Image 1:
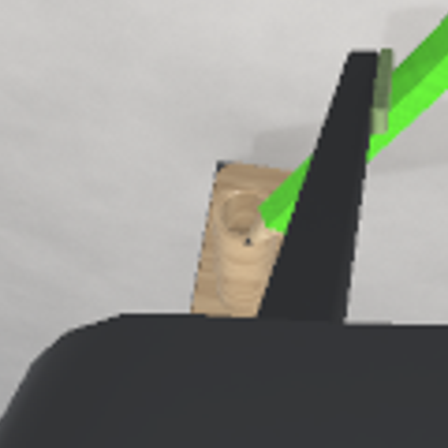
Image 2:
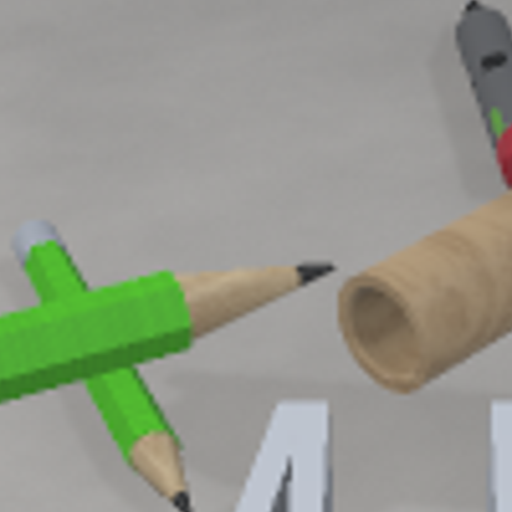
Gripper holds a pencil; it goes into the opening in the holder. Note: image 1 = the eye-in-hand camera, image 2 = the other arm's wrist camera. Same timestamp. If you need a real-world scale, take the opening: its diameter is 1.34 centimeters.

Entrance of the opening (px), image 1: [245, 212]
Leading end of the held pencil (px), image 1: [246, 244]
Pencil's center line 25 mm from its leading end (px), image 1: [284, 208]
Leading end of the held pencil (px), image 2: [333, 266]
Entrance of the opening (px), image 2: [382, 334]
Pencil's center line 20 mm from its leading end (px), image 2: [192, 305]
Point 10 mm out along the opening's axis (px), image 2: [329, 365]
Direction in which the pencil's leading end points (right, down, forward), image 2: [0.91, -0.27, 0.32]
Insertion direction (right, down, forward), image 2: [0.70, -0.42, 0.58]
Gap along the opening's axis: 5.6 mm
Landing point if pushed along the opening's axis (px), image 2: [363, 250]
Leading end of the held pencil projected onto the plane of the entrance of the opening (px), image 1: [245, 253]
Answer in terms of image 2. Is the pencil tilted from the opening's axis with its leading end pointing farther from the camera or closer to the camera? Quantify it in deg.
17° closer
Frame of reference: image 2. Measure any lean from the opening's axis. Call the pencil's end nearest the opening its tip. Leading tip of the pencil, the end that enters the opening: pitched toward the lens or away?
Toward the lens
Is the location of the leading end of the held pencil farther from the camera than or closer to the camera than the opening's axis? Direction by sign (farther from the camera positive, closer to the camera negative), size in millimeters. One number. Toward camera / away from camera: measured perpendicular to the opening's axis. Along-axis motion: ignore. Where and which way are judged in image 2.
-5.8
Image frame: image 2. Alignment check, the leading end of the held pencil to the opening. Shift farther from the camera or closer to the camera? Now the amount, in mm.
5.8 mm farther
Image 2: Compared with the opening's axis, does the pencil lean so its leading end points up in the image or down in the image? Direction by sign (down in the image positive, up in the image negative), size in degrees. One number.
+13
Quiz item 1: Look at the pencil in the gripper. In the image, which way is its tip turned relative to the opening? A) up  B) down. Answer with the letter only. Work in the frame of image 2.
B
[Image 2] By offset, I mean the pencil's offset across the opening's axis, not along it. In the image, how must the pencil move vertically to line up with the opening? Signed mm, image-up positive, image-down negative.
-11.3 mm
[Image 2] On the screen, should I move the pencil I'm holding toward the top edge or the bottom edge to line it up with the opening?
bottom
